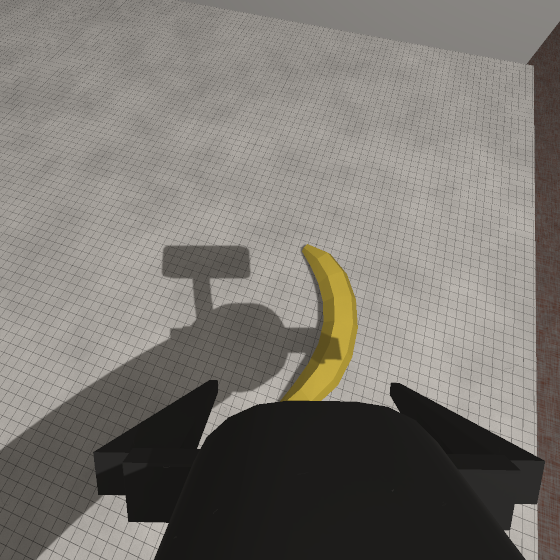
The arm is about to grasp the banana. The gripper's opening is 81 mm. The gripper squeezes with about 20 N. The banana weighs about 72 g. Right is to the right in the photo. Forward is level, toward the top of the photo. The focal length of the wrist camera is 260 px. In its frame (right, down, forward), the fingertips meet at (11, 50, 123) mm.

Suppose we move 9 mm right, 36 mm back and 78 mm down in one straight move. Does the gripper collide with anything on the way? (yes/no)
no

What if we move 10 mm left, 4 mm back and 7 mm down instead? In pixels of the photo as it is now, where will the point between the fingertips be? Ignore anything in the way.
(282, 396)

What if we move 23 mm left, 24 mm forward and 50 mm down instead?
(263, 347)

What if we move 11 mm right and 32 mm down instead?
(317, 385)

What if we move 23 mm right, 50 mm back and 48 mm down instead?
(340, 478)
